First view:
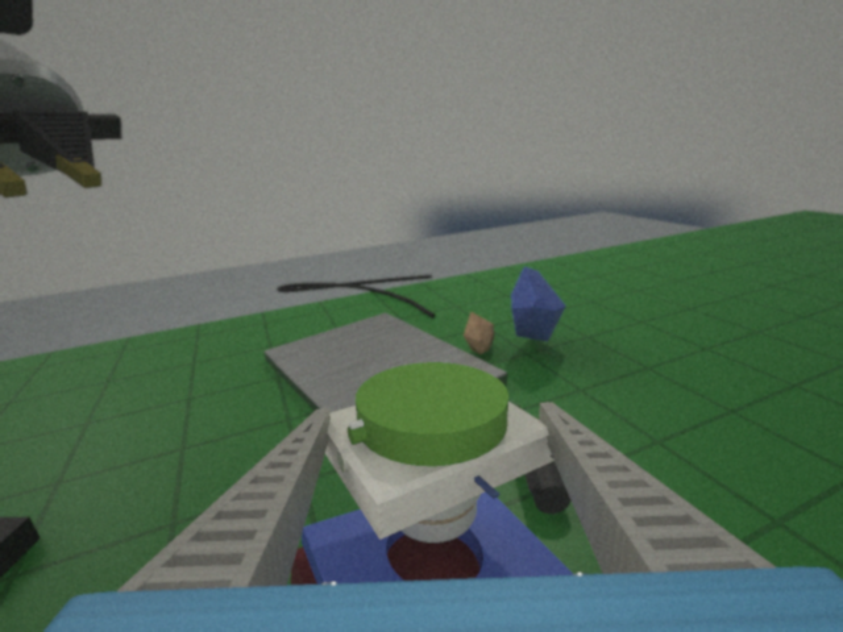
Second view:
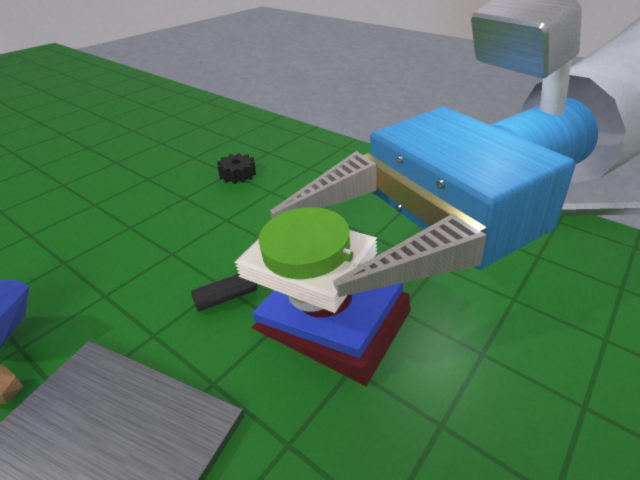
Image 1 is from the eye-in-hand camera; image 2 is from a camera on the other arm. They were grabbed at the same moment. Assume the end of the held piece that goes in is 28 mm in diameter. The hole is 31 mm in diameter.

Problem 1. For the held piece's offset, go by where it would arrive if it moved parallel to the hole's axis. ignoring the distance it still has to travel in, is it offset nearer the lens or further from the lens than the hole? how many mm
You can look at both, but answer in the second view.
nearer the lens, 3 mm
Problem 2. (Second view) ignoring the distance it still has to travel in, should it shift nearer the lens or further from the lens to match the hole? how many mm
further from the lens, 3 mm
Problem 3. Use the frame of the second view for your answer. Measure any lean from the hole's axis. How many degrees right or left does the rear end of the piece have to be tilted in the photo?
2.6° left.
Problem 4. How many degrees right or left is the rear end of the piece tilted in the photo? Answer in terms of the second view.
2.6° right.
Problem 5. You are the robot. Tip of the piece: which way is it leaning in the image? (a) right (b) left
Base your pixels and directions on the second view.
b
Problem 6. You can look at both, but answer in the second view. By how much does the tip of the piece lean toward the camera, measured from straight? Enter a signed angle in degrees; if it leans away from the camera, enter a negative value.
-6.3°
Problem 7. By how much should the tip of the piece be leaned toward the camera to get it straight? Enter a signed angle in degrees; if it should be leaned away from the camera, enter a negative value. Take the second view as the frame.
6.3°
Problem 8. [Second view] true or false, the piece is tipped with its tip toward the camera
false
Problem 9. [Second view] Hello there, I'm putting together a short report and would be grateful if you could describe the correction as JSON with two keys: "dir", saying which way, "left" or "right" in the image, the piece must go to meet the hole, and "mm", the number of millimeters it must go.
{"dir": "right", "mm": 6}
